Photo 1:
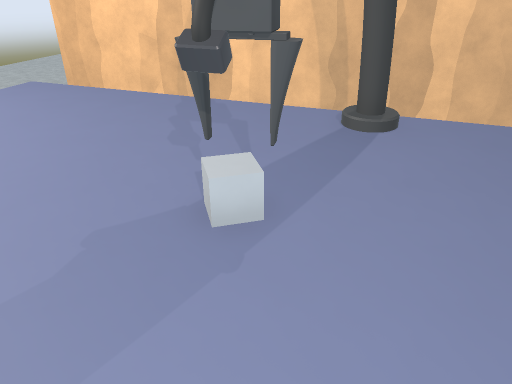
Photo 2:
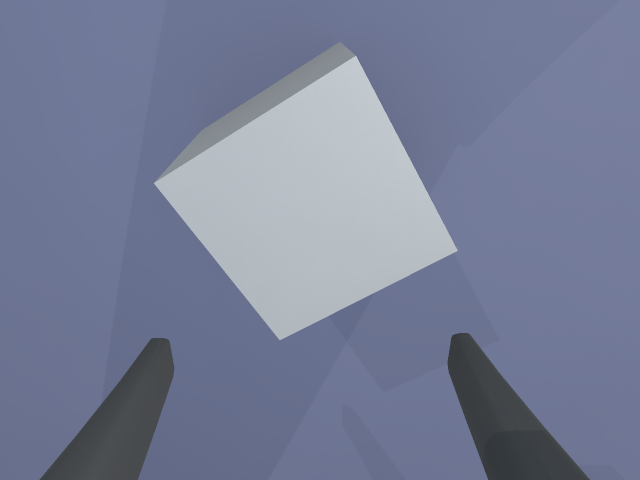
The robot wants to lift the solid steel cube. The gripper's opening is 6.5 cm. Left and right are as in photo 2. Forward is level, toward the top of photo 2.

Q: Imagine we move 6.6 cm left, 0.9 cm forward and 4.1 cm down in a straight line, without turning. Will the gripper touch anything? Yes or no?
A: Yes
